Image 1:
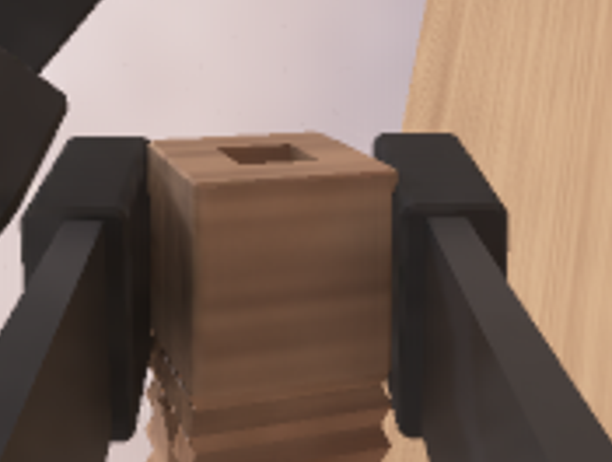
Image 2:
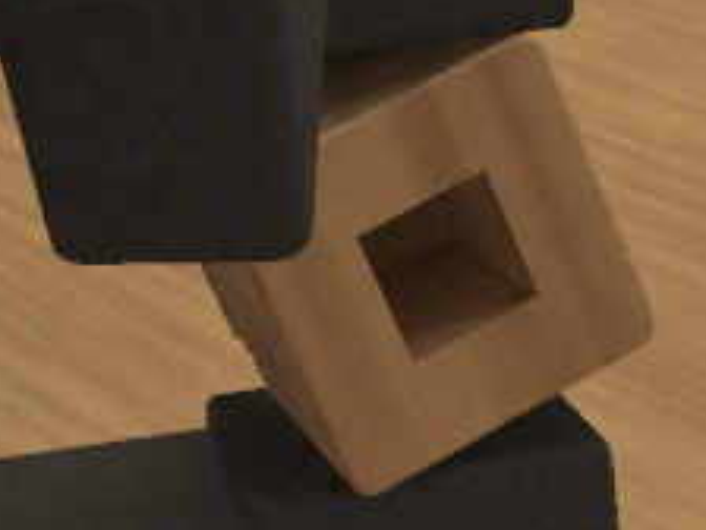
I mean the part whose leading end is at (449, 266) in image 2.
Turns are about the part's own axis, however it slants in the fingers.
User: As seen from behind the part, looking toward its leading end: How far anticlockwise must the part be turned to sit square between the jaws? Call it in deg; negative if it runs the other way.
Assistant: 19

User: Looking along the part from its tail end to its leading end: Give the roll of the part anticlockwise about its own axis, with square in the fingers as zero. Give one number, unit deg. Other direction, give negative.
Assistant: -19

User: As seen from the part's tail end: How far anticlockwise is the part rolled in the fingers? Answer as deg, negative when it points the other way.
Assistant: -19

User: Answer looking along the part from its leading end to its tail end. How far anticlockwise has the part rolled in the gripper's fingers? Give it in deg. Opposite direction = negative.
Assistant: 19
